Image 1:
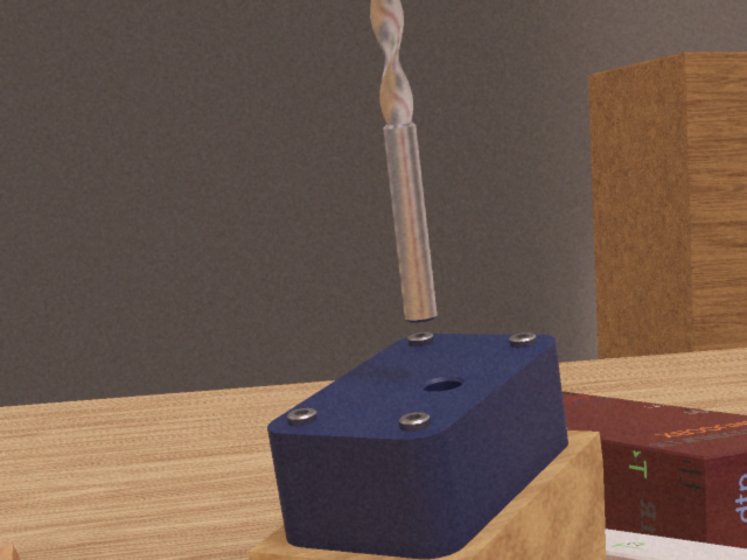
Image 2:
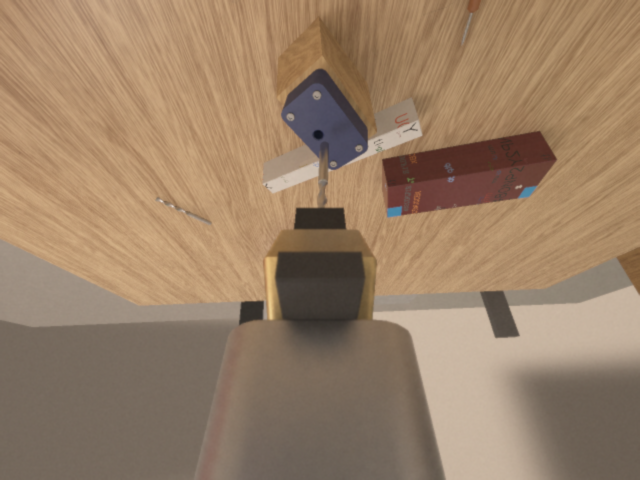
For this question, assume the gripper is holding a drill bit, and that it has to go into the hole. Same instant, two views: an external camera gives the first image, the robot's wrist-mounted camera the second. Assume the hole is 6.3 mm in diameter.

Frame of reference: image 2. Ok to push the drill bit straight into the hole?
No. Swing the drill bit's back end 3° left and 3° to the near side, pivoting on its leading end. Move the drill bit 4.6 mm left and 0.9 mm to the far side. Then push it straight in.

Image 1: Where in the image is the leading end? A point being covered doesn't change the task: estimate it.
[421, 319]

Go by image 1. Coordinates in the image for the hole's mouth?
[442, 383]

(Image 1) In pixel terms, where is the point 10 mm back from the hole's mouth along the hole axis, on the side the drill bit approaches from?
[433, 324]

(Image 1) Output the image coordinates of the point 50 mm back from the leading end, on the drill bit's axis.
[386, 9]

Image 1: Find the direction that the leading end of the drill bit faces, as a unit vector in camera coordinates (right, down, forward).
[0.12, 0.98, 0.16]

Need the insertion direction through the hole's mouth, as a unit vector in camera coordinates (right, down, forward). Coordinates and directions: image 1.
[0.15, 0.96, 0.22]

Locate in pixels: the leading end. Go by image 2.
[324, 144]

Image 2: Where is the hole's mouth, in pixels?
[318, 135]

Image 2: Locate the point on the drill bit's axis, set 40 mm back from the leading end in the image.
[322, 195]

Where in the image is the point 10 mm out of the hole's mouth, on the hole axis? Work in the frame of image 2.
[316, 144]

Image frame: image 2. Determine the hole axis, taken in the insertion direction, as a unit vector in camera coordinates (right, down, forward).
[0.09, -0.79, 0.61]

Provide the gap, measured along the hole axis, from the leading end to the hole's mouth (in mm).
10.0 mm

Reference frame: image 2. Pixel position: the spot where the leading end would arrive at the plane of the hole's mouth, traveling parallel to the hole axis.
[325, 135]

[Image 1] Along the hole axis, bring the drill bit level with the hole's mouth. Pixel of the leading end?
[429, 377]

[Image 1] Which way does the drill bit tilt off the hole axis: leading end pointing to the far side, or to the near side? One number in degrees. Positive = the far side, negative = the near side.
-4

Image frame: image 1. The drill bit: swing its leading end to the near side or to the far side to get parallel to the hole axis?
far side

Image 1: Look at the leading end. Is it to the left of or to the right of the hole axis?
left

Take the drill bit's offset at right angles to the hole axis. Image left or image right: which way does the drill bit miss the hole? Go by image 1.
Image left
